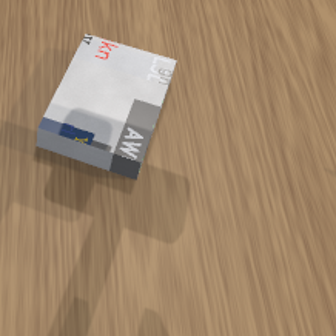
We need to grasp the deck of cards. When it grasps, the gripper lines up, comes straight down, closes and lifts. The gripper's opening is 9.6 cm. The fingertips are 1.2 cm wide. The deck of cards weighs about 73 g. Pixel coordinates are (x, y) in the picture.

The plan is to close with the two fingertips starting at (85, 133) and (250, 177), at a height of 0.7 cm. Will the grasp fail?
Yes
